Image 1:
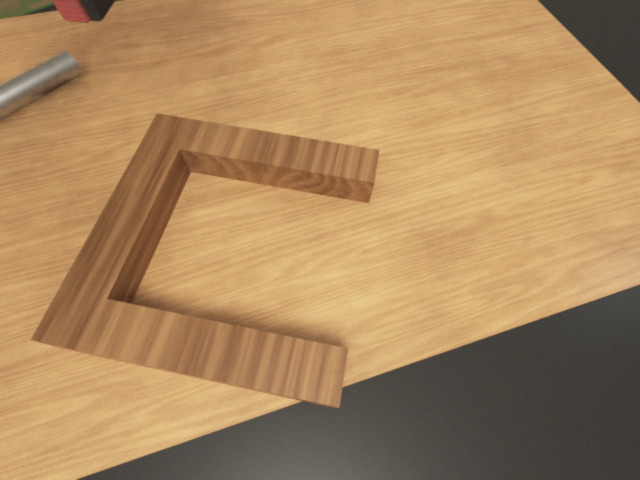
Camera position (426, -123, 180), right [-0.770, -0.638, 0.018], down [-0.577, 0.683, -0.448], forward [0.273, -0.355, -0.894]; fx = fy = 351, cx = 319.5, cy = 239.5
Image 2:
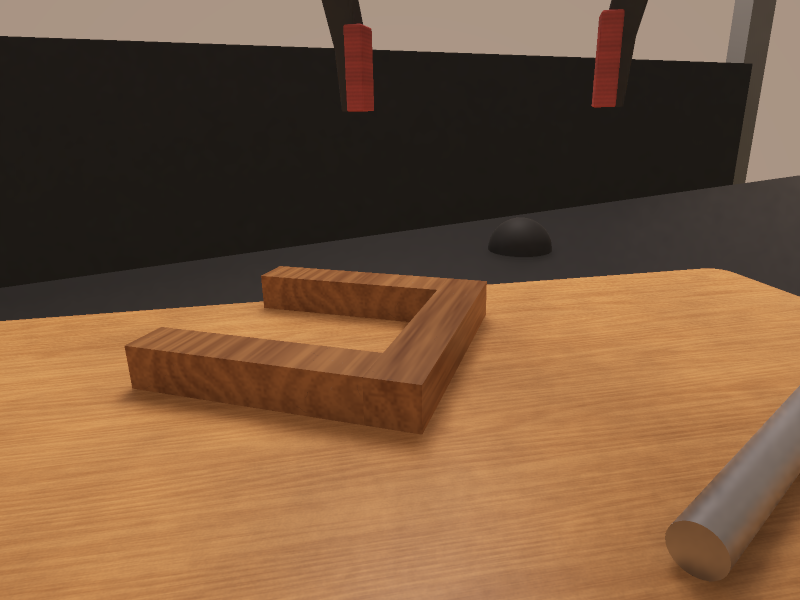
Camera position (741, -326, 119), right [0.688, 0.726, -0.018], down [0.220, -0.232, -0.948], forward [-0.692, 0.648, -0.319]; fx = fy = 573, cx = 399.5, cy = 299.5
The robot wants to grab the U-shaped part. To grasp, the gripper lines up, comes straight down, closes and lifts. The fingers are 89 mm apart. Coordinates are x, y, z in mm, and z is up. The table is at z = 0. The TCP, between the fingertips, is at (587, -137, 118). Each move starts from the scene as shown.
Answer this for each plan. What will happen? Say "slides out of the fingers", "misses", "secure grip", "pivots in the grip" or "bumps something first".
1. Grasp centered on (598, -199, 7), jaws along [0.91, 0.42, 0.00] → bumps something first
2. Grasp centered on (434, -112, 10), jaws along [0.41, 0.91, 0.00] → slides out of the fingers
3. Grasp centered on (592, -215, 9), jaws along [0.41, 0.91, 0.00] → slides out of the fingers
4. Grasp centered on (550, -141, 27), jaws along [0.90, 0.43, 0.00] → misses
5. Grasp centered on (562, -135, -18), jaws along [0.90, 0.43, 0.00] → bumps something first
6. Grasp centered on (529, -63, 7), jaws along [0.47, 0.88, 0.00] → bumps something first
